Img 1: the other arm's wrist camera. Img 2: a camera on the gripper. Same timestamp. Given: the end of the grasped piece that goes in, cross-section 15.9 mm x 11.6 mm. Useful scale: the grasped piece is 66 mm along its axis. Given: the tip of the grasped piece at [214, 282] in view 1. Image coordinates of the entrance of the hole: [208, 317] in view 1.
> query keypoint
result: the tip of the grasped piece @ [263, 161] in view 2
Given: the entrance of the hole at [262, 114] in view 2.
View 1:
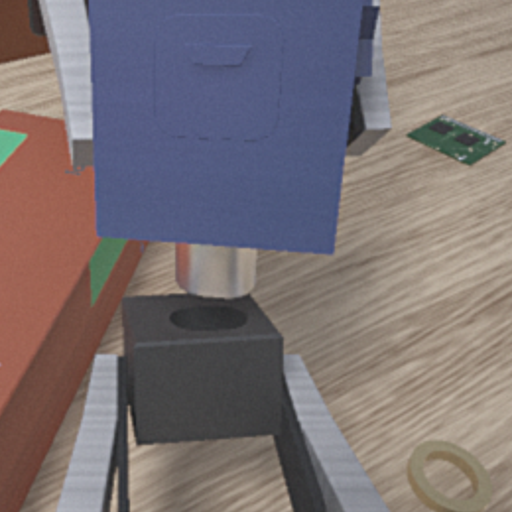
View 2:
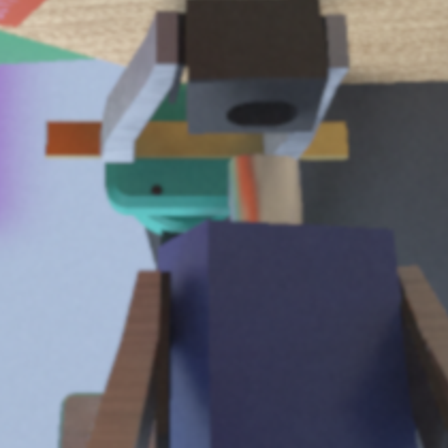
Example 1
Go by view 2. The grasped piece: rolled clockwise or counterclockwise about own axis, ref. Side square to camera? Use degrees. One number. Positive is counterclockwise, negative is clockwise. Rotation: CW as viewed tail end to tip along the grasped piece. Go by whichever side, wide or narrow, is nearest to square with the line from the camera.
-23
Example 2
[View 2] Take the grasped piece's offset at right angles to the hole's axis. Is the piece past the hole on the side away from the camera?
Yes
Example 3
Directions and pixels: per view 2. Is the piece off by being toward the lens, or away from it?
Away from the lens, 4.3 mm.
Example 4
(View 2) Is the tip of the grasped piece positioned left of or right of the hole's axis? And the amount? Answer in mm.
left, 0.4 mm
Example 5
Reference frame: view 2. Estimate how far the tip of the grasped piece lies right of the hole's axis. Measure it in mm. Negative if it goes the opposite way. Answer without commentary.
-0.4
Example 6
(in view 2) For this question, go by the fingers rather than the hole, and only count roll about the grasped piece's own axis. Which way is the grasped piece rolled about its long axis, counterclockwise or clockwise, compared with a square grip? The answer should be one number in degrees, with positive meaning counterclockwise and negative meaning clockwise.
-17
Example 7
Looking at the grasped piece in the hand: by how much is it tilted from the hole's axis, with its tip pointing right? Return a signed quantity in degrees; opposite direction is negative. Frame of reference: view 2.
1
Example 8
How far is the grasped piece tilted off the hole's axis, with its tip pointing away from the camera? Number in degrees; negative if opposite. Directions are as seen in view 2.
-9
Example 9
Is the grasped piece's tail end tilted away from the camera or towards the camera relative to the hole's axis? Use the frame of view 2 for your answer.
away
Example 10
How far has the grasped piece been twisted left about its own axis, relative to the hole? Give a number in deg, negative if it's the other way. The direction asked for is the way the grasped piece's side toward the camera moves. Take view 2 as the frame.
-17
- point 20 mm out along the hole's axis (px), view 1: [209, 226]
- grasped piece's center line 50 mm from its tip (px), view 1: [224, 28]
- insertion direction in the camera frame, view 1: [0.02, 0.98, 0.20]
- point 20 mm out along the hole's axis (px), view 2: [268, 198]
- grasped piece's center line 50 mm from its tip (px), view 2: [274, 408]
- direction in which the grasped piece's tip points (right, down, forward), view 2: [0.00, -0.93, 0.37]
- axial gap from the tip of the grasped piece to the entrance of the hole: 9.5 mm
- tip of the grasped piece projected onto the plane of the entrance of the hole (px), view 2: [261, 123]
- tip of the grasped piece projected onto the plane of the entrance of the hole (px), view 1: [214, 326]
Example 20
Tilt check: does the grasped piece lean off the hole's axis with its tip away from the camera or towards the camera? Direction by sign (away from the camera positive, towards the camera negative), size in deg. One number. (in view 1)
9
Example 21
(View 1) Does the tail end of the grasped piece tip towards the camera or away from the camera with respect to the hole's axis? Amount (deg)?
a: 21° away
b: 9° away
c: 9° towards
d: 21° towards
c
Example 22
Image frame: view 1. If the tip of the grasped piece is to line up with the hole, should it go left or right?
left
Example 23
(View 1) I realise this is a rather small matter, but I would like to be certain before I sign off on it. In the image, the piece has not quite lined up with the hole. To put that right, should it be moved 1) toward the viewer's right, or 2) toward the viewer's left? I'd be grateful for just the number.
2
